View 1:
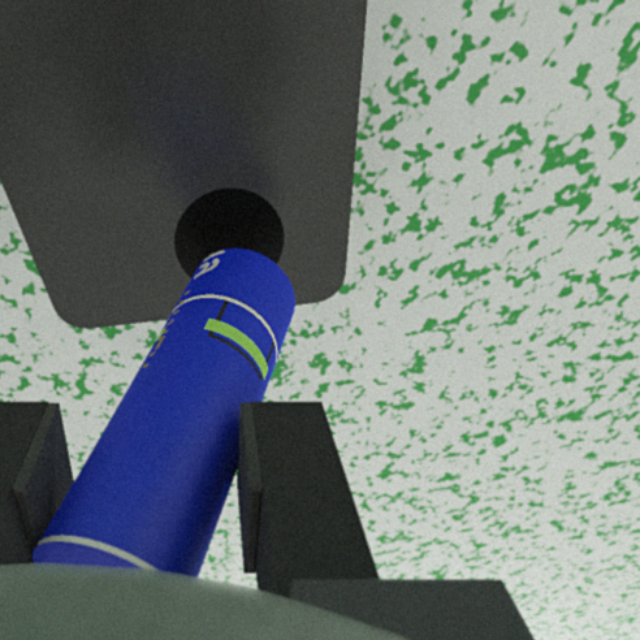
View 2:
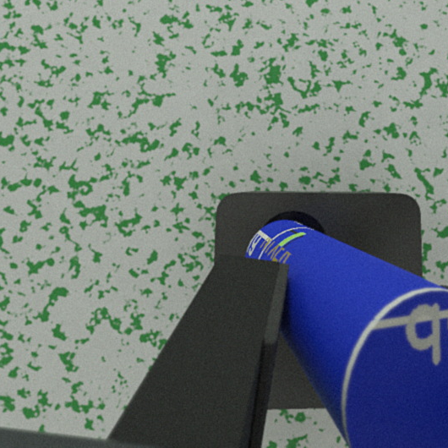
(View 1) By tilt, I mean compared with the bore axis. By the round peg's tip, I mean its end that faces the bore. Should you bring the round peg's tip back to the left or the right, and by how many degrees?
The left, 18°

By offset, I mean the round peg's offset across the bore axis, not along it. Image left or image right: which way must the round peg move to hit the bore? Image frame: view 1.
Image left
